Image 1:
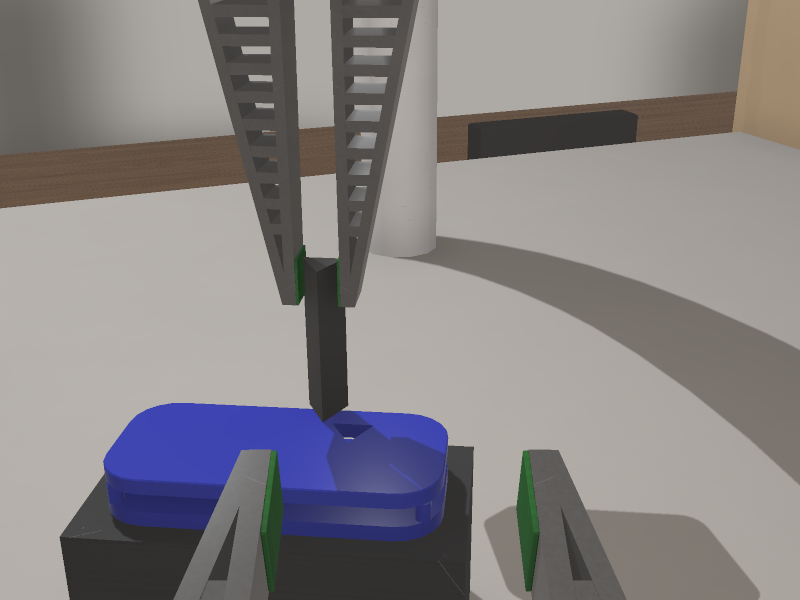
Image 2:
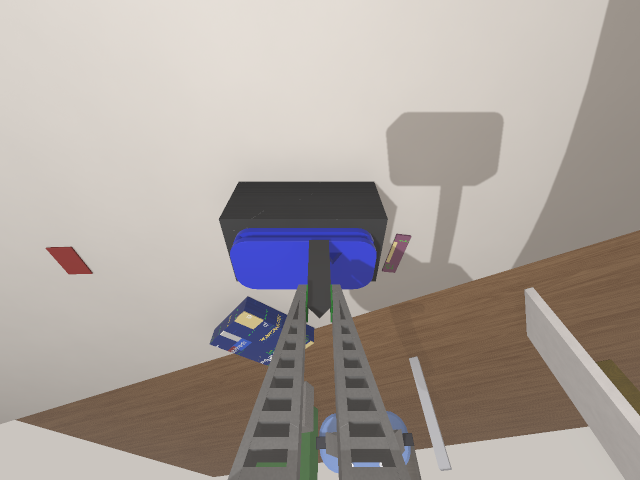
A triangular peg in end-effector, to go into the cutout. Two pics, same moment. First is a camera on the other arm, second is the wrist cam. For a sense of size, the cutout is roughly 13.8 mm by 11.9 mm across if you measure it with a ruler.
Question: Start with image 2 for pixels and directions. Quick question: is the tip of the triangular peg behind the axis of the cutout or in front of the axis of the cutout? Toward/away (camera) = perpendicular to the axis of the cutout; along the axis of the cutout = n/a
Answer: In front
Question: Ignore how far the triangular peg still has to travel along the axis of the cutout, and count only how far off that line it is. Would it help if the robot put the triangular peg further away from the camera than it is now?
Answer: Yes
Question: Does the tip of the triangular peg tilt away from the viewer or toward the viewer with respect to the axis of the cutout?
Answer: Toward
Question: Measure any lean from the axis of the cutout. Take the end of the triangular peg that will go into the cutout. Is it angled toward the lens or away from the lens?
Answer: Toward the lens
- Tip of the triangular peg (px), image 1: (326, 410)
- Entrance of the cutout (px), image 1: (351, 430)
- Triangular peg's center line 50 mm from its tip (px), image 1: (321, 273)
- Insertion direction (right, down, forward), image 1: [0.00, 0.93, 0.38]
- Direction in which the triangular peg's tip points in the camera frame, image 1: [0.00, 0.91, 0.41]
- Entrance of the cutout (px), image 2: (333, 256)
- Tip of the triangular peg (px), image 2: (318, 244)
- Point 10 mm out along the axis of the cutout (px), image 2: (333, 266)
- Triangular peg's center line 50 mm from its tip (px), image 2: (319, 304)
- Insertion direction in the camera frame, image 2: [0.00, -0.63, 0.78]
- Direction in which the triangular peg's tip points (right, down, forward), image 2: [-0.01, -0.66, 0.75]
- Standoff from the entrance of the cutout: 0.5 mm
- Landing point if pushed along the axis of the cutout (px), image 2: (318, 243)
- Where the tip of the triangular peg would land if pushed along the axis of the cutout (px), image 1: (326, 411)
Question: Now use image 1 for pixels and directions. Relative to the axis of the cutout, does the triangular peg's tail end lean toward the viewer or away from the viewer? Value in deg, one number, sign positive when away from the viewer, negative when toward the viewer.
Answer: -2
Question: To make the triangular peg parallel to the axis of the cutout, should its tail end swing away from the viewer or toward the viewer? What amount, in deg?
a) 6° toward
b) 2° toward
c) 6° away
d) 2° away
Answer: d
